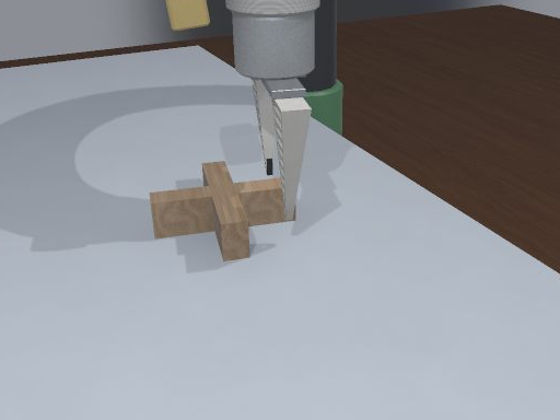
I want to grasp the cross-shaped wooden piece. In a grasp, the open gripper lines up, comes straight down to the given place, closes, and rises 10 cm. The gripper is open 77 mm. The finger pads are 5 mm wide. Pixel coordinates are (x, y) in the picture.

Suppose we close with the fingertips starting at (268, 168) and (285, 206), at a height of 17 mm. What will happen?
It's held firmly, and lifts cleanly.
